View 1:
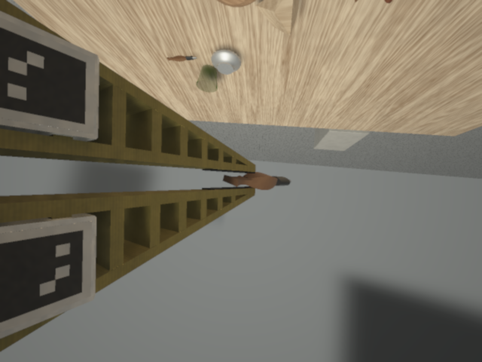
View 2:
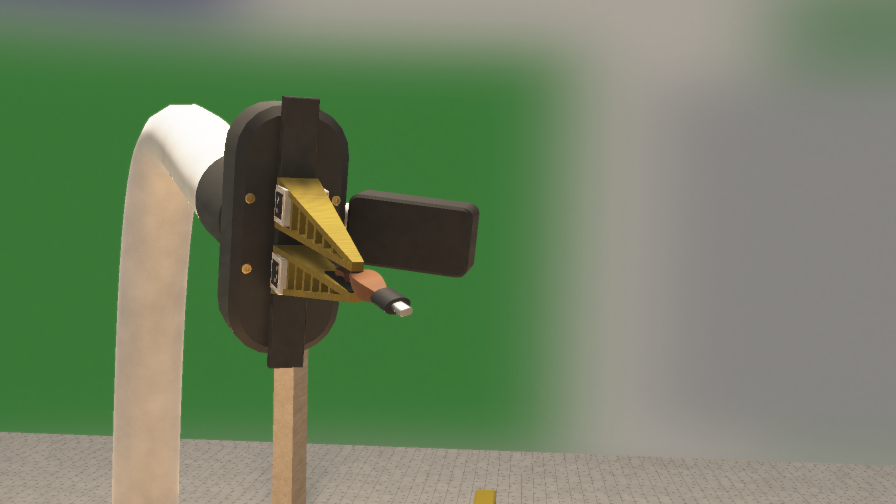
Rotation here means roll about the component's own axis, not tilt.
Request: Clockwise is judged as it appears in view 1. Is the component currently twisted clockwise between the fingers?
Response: yes

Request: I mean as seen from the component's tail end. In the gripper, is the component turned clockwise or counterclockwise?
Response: clockwise
